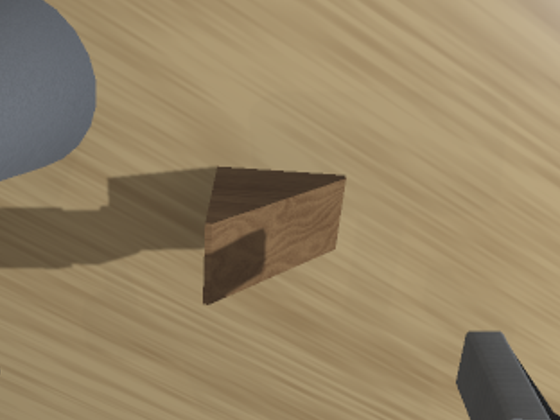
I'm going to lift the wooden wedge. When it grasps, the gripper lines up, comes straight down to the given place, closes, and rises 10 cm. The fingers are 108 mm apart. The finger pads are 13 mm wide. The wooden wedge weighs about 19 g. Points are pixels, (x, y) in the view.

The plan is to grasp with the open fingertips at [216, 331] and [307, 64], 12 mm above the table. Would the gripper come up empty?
No
